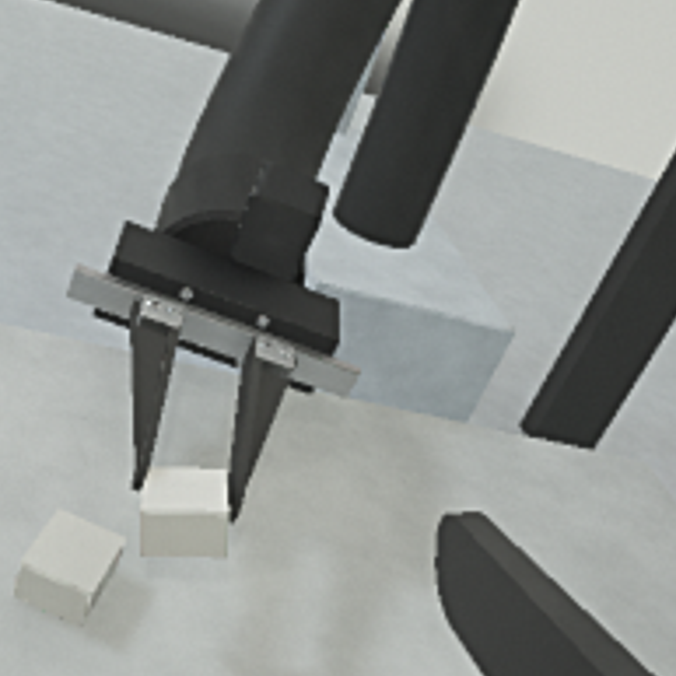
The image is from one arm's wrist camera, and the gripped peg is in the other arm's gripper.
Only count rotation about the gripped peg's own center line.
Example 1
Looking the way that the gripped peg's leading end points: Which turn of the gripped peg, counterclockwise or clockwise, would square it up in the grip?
counterclockwise

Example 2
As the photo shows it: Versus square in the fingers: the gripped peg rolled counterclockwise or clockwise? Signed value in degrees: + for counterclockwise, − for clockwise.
19

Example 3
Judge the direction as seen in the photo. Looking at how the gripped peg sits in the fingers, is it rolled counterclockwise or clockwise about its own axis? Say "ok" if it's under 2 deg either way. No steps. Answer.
counterclockwise
